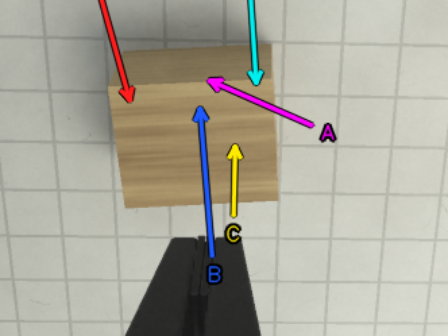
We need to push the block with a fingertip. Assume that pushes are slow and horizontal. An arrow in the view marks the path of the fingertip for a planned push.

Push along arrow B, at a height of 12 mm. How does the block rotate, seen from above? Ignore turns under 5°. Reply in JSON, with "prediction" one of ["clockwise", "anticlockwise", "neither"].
{"prediction": "neither"}
